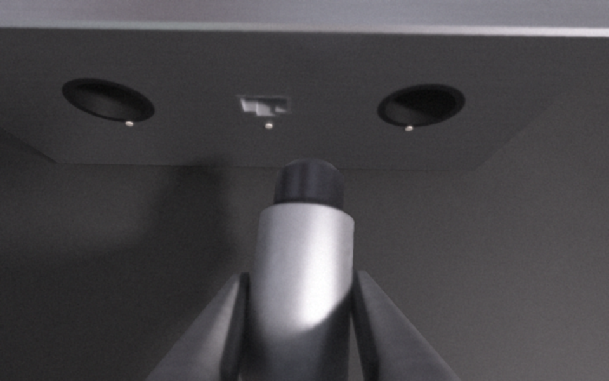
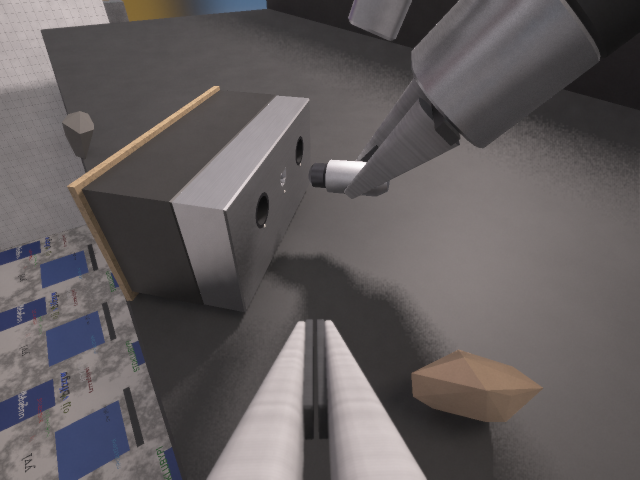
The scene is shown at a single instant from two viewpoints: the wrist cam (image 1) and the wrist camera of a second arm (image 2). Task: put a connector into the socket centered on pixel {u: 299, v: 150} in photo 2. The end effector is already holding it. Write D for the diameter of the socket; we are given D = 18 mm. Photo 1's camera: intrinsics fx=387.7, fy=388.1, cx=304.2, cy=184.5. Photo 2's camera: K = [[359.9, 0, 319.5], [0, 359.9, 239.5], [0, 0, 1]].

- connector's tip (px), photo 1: (311, 169)
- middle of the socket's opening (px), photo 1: (420, 107)
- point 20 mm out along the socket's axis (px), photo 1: (426, 178)
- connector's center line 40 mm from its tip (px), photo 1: (297, 333)
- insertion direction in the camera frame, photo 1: [0.02, -0.95, 0.32]
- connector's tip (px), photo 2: (311, 174)
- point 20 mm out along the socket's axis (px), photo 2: (324, 153)
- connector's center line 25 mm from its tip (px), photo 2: (345, 177)
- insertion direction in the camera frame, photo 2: [-0.97, -0.15, 0.18]
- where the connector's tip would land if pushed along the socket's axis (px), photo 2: (288, 172)
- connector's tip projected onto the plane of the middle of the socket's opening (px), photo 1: (312, 111)
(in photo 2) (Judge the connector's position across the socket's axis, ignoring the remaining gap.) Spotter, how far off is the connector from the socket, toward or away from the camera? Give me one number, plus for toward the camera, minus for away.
+23.6 mm
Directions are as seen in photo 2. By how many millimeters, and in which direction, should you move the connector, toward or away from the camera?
23.6 mm away from the camera
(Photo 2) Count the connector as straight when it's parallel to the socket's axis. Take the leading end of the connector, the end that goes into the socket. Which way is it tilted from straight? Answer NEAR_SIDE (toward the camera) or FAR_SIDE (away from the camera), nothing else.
FAR_SIDE
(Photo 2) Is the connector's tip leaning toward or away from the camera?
It's leaning away from the camera.
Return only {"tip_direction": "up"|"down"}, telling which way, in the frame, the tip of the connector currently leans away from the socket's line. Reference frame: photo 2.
{"tip_direction": "down"}
